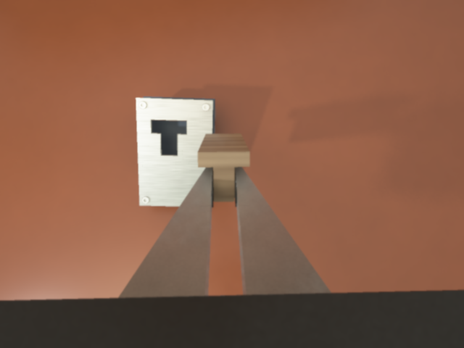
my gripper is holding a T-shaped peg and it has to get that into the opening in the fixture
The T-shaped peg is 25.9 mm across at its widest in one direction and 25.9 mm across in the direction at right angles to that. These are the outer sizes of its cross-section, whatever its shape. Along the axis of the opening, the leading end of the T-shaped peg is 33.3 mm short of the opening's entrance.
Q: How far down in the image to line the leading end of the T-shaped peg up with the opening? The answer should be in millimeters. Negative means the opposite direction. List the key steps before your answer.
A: Tip at (223, 151), opening at (169, 138)
Gap along the axis ≈ 33.3 mm
Pushed straight in, it lands at (223, 144)
Its miss has a component of 6.5 px down in the image
Scale that way ≈ 1.19 px/mm
Offset = 6.5 / 1.19 = 5.5 mm
So: -5.5
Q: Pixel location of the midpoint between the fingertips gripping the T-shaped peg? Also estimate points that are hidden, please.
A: (223, 168)
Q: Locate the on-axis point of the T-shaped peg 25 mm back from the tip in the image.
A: (223, 157)
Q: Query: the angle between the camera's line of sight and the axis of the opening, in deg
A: 12
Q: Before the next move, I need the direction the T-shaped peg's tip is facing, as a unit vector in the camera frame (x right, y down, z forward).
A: [-0.03, -0.23, 0.97]
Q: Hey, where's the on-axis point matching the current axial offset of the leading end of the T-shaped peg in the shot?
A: (161, 144)
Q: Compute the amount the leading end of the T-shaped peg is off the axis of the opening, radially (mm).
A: 45.8
